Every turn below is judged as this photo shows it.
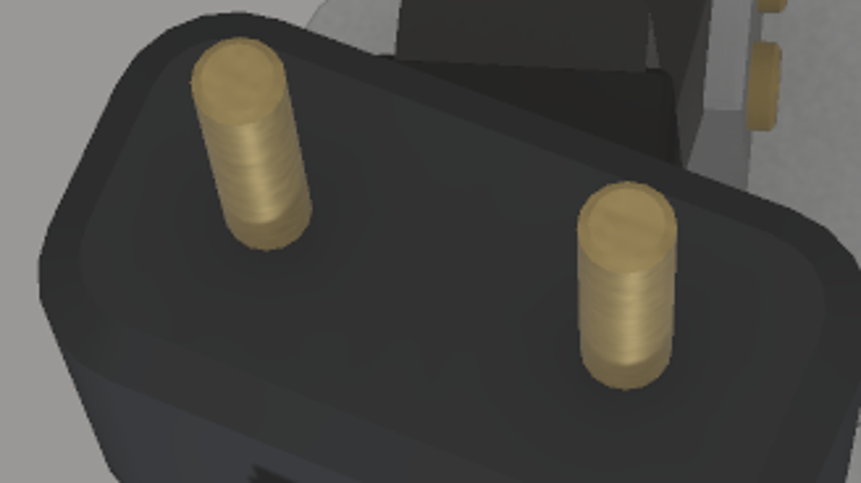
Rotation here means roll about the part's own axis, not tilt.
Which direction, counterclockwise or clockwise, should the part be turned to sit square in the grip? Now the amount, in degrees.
17.3 degrees counterclockwise

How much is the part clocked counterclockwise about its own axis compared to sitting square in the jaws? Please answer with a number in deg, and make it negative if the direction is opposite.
-17.3
